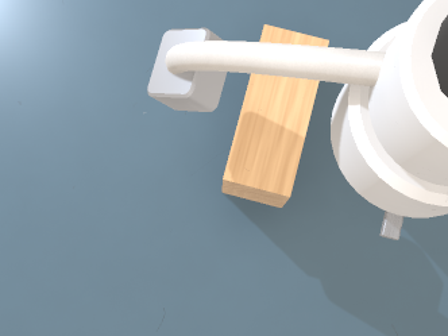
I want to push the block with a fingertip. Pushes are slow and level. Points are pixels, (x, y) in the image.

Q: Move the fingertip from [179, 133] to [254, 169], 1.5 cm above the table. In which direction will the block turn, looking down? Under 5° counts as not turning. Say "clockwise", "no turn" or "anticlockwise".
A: anticlockwise
